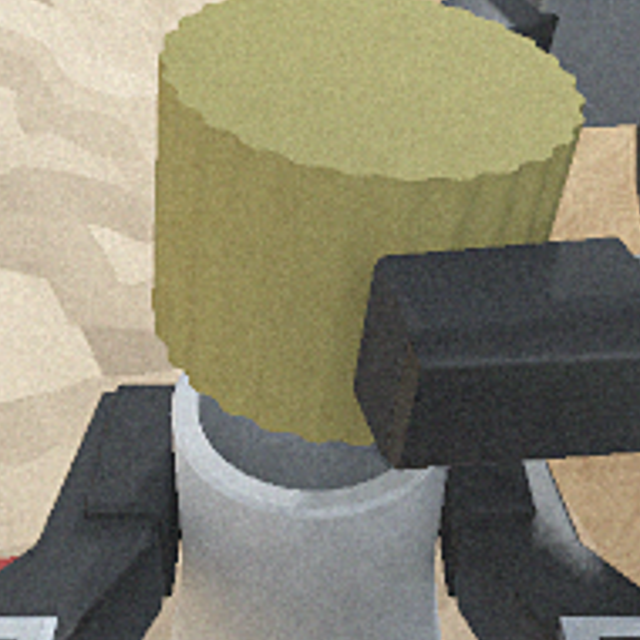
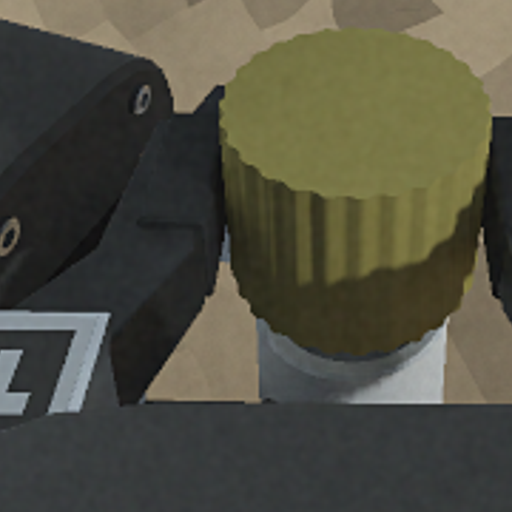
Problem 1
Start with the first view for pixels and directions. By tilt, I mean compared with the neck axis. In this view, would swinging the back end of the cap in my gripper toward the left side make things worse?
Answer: No
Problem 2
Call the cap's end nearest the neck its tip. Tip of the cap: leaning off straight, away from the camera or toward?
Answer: Toward
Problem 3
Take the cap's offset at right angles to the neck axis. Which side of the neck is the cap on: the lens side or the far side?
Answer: the far side
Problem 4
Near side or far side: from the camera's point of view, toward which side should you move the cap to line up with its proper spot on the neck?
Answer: Near side
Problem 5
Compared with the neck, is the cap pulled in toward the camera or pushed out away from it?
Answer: Pushed out
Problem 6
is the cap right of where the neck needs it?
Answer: yes
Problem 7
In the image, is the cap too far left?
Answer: No
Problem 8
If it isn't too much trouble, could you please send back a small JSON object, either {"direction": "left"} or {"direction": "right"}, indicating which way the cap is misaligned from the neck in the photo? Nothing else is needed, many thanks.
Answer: {"direction": "right"}
